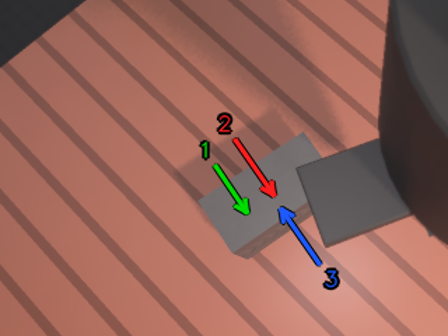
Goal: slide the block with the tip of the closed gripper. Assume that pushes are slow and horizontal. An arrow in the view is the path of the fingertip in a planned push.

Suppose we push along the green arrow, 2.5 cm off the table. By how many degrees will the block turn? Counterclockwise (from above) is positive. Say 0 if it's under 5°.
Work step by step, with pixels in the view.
The push goes from (215, 166) to (246, 212).
In the view, it goes mostly down.
The center of mass is at (274, 197).
The push's line passes left of the center of mass.
Pushing down, left of the center of mass, turns it counterclockwise.
Answer: 31
